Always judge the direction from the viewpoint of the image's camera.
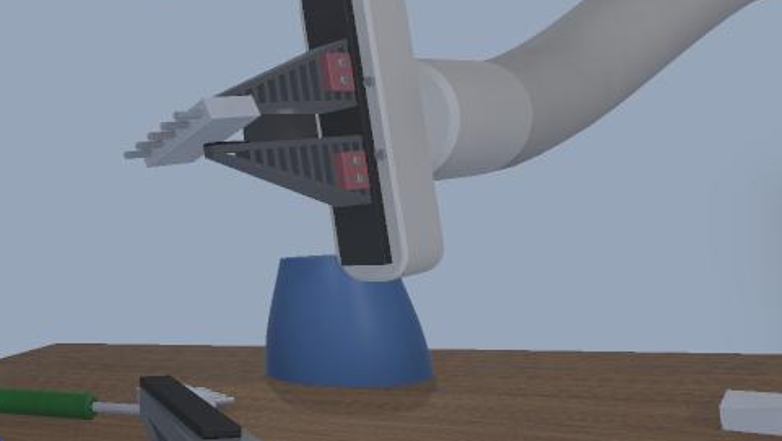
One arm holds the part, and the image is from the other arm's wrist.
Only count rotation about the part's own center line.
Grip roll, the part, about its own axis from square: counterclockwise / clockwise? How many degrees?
Counterclockwise, 18°
